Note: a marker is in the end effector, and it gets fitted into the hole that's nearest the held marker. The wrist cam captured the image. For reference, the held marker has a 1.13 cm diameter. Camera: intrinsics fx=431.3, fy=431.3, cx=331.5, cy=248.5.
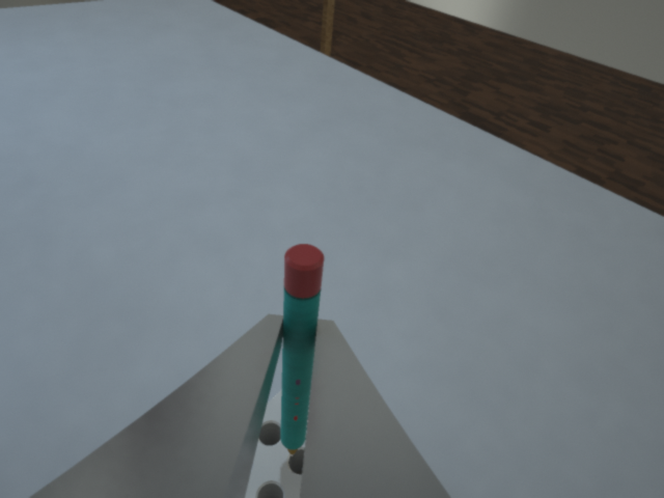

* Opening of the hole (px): (300, 460)
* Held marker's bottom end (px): (291, 455)
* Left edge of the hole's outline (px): (288, 460)
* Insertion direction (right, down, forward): [-0.09, 0.74, 0.66]
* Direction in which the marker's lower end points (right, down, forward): [-0.09, 0.75, 0.66]
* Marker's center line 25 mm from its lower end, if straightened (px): (293, 431)
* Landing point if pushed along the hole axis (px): (291, 457)
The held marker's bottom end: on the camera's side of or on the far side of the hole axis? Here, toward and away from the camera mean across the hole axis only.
Far side
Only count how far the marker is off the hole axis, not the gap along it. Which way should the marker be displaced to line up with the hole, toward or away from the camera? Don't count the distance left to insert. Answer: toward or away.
toward
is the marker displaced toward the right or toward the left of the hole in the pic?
toward the left
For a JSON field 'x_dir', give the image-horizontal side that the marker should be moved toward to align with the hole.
right
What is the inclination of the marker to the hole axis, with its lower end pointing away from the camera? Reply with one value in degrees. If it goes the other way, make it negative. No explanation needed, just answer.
-1
